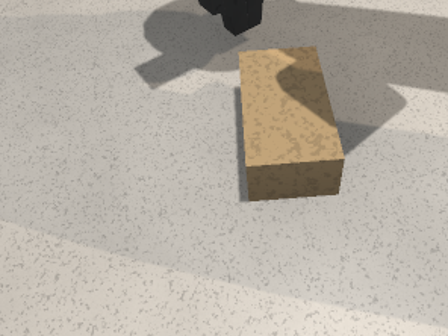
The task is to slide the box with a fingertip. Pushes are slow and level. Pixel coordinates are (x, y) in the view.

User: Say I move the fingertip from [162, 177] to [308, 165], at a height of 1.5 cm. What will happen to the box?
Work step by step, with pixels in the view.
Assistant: In the view, it goes mostly right.
The center of mass is at [284, 117].
The push's line passes below the center of mass.
Pushing right, below the center of mass, turns it counterclockwise.
Answer: It slides, and turns counterclockwise by about 45° (seen from above).
